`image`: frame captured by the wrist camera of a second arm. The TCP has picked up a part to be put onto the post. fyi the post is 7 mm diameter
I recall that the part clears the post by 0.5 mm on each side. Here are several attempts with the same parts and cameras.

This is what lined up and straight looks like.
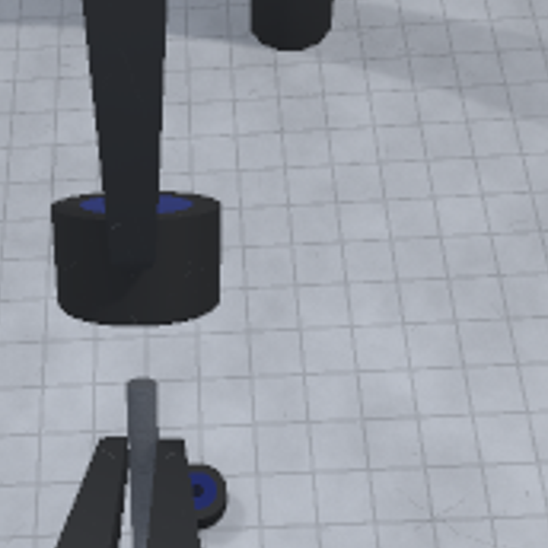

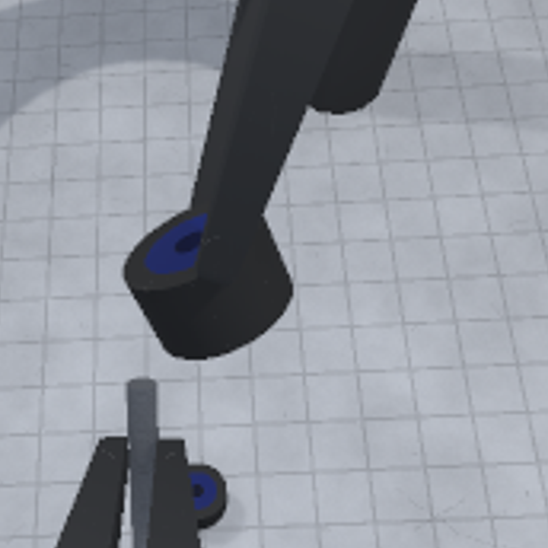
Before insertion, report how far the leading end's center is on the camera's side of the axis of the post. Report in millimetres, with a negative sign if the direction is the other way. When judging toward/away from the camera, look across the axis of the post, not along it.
-19
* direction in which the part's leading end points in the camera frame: [0.42, 0.68, 0.60]

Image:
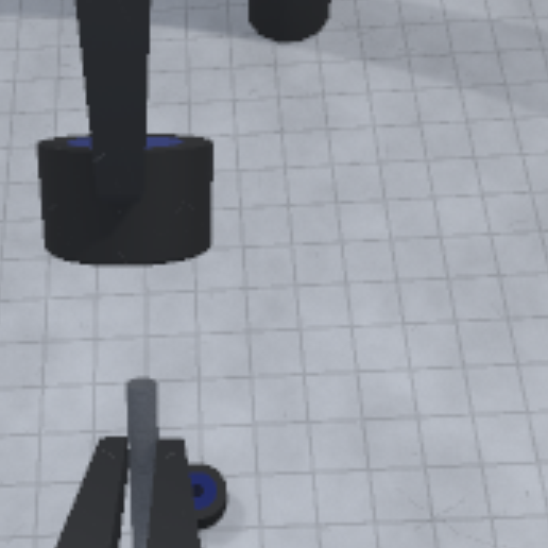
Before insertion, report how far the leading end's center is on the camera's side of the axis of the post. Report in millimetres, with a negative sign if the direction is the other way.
0
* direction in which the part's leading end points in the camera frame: [0.00, 0.90, 0.44]

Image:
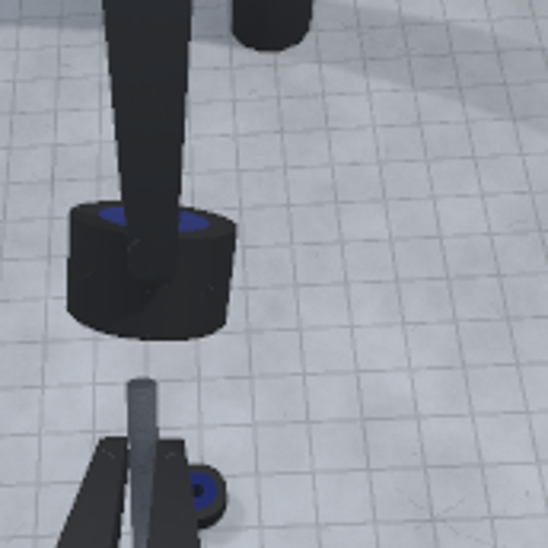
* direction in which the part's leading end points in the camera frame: [-0.10, 0.89, 0.45]

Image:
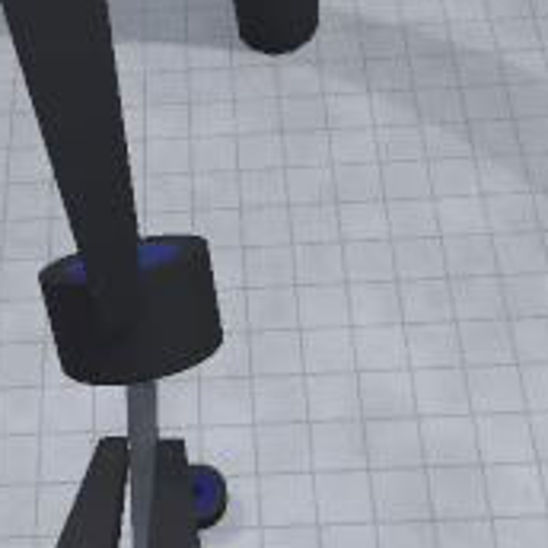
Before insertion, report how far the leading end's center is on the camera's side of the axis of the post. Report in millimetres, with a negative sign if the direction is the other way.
+8
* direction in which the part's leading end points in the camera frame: [0.17, 0.89, 0.43]

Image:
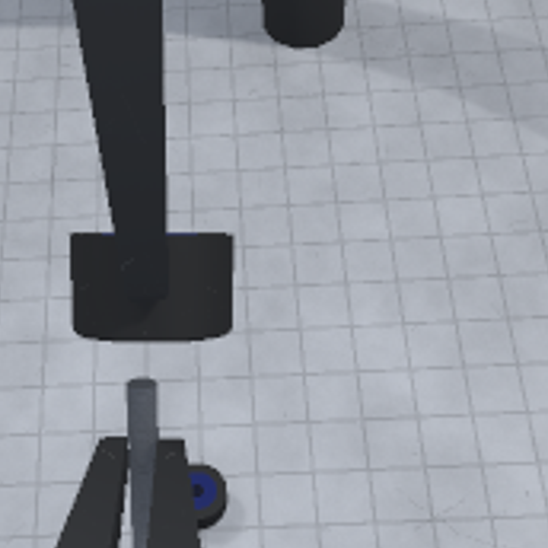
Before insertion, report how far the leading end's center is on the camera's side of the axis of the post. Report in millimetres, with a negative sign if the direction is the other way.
0
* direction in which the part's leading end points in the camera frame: [0.00, 0.96, 0.27]

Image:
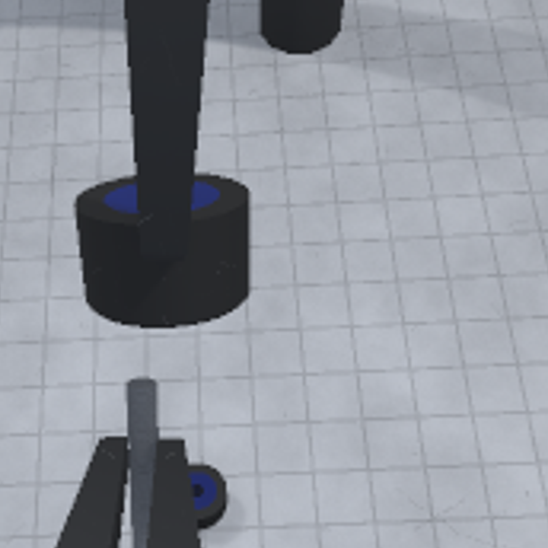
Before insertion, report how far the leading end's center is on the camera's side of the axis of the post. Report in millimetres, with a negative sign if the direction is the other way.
+3
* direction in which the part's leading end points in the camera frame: [0.05, 0.84, 0.55]

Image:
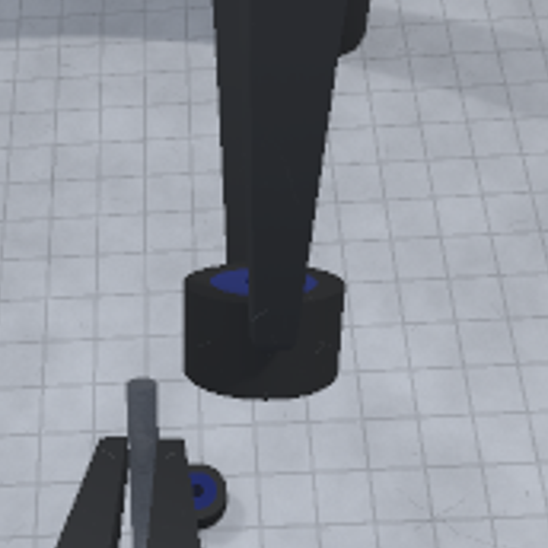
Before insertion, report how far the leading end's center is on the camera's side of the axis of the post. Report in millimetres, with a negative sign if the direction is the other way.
-2
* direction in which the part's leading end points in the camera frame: [0.00, 0.90, 0.44]
